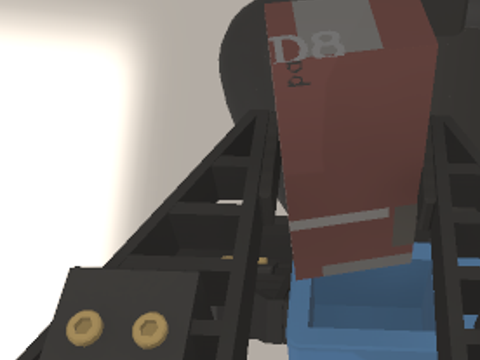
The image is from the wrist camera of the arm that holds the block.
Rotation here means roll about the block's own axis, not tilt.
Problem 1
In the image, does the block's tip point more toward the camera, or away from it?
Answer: away

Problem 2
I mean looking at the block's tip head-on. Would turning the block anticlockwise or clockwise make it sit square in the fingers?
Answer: anticlockwise

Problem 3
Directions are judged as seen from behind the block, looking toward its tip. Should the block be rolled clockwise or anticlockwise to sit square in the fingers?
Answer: clockwise
